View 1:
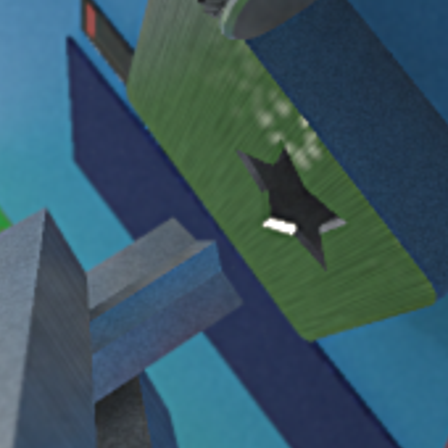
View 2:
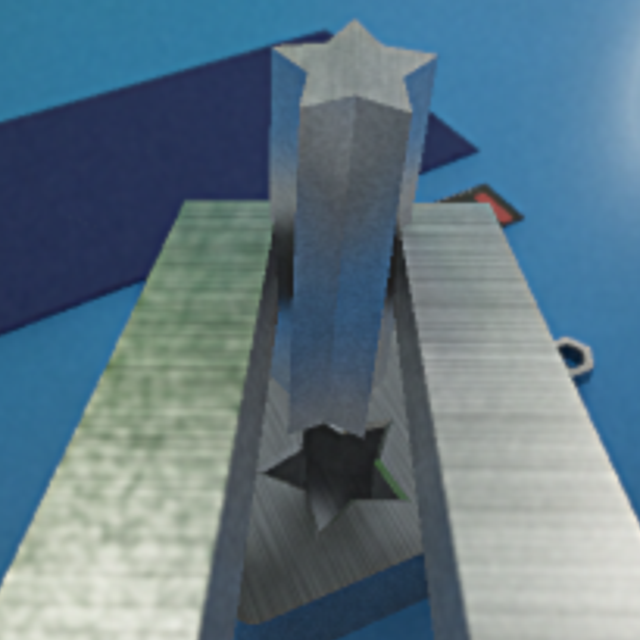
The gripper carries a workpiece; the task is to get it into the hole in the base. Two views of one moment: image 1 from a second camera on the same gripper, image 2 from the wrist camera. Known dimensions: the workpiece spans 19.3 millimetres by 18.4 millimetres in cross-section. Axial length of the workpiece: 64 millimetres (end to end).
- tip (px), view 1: [204, 266]
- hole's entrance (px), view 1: [288, 202]
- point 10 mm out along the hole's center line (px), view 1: [242, 232]
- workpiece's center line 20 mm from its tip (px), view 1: [110, 327]
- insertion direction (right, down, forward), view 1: [0.83, -0.55, 0.11]
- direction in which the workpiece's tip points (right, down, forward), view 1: [0.83, -0.52, 0.18]
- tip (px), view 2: [326, 392]
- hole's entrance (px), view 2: [335, 463]
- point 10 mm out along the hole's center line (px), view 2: [336, 428]
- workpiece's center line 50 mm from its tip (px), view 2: [347, 158]
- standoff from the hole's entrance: 19 mm
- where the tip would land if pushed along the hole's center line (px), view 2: [325, 458]
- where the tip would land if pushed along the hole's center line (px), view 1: [289, 209]
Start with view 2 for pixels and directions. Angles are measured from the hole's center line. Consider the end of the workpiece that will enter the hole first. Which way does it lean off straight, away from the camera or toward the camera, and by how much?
Away from the camera, 4°
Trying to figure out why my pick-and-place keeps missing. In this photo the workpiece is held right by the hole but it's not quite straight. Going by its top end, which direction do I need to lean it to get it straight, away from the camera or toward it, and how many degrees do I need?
Away from the camera, 4°
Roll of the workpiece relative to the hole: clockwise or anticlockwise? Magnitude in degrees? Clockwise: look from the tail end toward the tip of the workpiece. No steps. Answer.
clockwise, 25°
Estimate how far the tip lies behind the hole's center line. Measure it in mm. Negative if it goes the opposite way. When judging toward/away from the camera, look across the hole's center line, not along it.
1
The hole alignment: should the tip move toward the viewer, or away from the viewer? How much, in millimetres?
toward, 1 mm
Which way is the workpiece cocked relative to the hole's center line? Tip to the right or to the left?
left
